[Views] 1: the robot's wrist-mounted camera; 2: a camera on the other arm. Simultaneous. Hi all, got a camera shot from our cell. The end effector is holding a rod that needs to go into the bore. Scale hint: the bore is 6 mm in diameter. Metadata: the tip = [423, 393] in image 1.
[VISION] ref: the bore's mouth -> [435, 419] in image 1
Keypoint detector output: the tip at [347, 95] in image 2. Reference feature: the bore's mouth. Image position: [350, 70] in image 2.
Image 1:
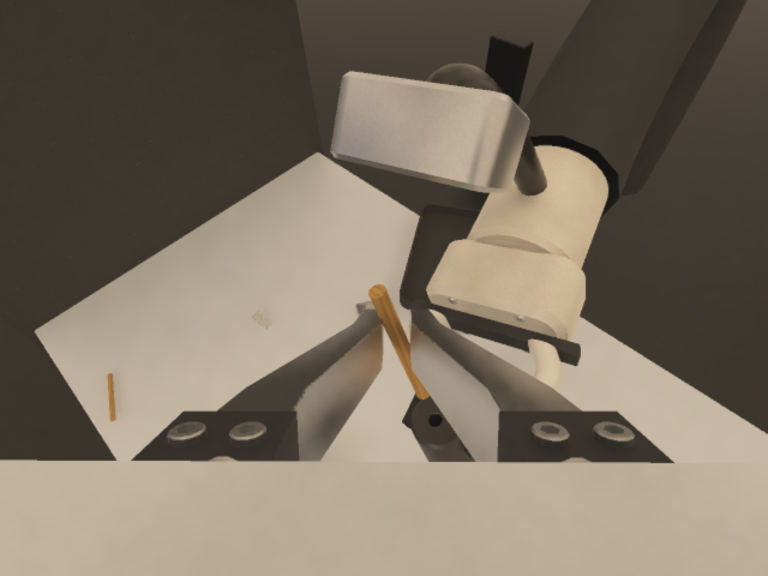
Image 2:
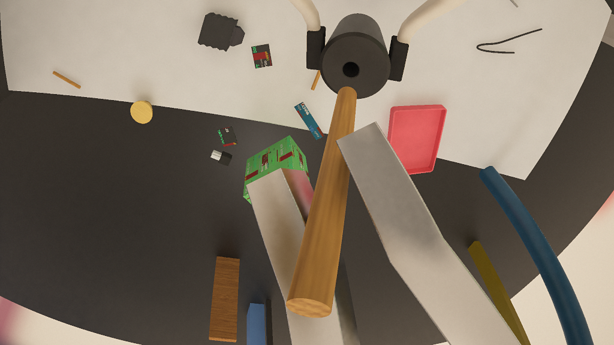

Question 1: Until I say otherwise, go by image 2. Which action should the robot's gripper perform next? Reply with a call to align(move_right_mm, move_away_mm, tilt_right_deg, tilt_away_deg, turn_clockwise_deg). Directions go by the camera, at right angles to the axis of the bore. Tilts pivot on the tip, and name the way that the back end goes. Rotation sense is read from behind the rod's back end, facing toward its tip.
align(-0.2, -0.1, 0, 0, 0)

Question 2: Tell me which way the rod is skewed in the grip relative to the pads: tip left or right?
Right
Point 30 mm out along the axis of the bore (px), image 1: [419, 385]
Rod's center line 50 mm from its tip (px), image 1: [388, 316]
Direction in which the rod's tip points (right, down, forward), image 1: [0.28, 0.66, 0.70]
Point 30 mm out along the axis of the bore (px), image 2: [345, 103]
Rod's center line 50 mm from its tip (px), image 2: [323, 233]
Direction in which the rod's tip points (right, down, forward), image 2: [0.19, -0.61, 0.77]
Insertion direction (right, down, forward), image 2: [0.19, -0.61, 0.77]
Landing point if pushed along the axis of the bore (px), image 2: [351, 70]
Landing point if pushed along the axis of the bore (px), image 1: [435, 420]
